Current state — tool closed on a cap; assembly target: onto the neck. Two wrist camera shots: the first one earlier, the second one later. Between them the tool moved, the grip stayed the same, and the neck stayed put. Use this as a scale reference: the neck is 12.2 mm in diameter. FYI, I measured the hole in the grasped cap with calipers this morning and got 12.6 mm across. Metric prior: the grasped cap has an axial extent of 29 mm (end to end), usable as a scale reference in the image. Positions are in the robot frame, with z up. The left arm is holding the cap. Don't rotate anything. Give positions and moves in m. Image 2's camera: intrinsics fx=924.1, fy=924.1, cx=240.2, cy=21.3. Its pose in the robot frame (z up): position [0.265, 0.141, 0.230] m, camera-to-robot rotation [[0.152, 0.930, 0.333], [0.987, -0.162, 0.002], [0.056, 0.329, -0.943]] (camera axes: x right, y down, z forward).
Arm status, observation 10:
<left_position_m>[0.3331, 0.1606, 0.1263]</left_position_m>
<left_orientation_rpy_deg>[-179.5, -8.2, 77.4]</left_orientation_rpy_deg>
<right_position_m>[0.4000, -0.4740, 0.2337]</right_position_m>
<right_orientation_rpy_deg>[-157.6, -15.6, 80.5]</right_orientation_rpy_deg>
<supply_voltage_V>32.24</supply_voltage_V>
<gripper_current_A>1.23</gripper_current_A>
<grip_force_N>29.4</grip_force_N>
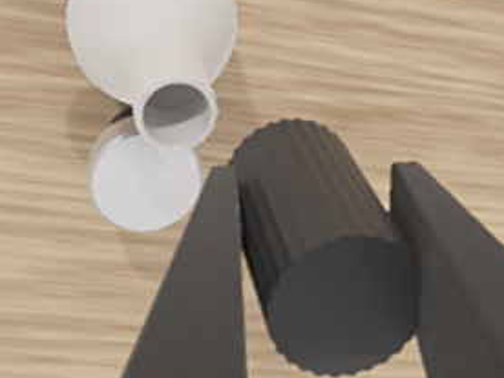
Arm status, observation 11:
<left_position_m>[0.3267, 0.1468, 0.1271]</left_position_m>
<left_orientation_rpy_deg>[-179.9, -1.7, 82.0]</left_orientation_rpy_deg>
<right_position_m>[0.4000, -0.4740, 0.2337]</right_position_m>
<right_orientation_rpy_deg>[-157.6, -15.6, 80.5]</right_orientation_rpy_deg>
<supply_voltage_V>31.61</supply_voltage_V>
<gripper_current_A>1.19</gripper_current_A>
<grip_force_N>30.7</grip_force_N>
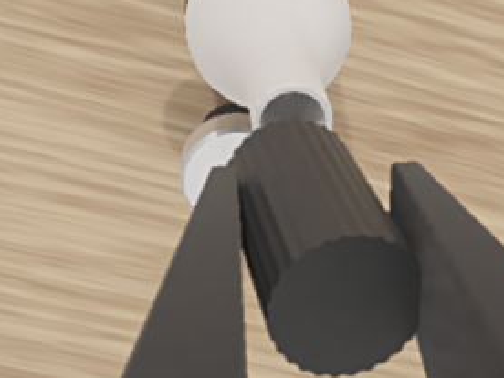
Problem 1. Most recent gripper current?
1.19 A

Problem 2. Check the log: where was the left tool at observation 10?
[0.3331, 0.1606, 0.1263]

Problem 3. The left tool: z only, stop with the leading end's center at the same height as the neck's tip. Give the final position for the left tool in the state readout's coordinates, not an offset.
[0.3267, 0.1468, 0.1125]

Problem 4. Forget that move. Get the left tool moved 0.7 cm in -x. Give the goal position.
[0.3197, 0.1468, 0.1271]
